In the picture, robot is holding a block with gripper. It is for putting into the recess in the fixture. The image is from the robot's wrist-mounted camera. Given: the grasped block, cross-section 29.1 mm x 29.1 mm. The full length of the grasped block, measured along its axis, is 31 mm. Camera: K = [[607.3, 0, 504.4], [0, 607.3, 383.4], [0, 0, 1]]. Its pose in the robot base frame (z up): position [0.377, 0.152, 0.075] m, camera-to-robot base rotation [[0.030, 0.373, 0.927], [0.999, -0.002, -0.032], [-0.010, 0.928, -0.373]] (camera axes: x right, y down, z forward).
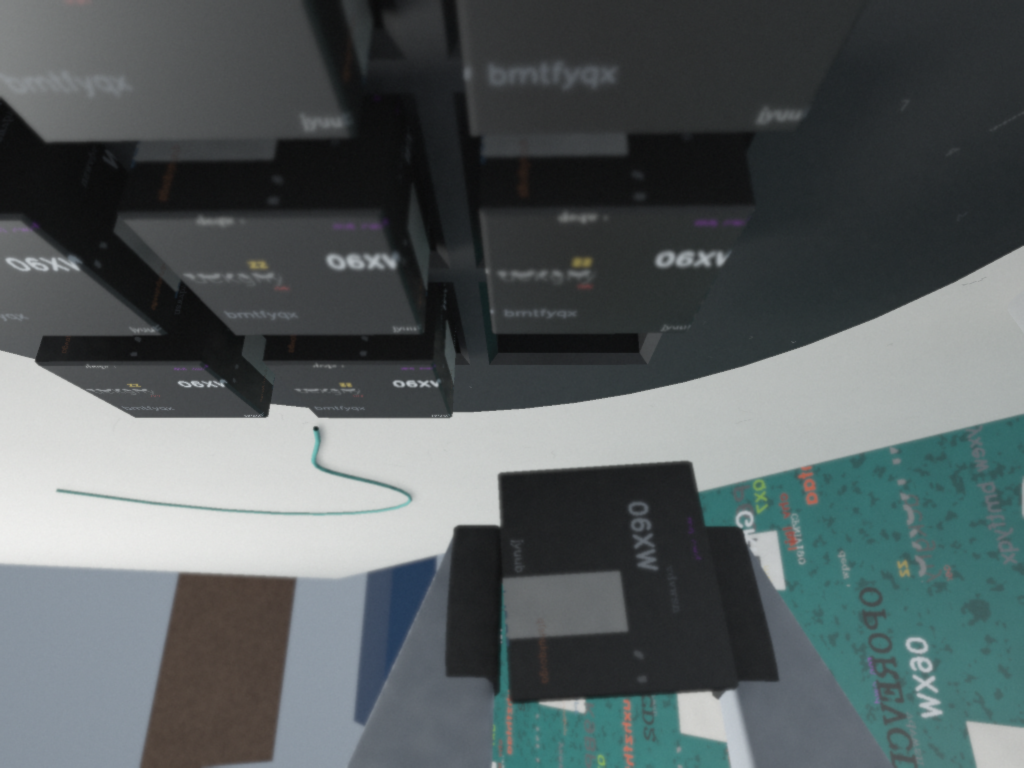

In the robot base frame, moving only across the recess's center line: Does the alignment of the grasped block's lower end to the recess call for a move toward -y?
Yes
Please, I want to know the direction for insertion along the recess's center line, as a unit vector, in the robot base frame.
[0.00, 0.00, -1.00]
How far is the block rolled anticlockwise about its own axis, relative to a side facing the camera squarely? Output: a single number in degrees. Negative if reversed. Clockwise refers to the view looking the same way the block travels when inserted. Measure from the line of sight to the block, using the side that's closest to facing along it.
-7
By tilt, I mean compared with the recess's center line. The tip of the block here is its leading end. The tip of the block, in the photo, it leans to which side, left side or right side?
left
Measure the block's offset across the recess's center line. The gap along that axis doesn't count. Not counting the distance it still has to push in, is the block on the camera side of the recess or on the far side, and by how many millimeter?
On the camera side, 3.6 mm.
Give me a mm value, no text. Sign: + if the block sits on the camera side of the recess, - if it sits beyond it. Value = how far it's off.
3.6
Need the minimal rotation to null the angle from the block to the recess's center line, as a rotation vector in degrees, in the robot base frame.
[4, 5, 0]
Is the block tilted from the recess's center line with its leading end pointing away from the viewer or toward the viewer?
Away
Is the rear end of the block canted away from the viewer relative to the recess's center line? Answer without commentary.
No
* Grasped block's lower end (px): (585, 494)
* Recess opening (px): (574, 328)
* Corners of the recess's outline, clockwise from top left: (490, 287), (672, 286), (640, 361), (497, 361)
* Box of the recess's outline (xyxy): [490, 286, 672, 361]
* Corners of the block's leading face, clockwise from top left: (500, 472), (687, 460), (652, 511), (506, 520)
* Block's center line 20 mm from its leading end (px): (600, 618)
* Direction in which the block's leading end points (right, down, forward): [-0.06, -0.89, 0.46]
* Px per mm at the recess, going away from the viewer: 2.3
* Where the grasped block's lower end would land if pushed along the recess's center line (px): (578, 320)
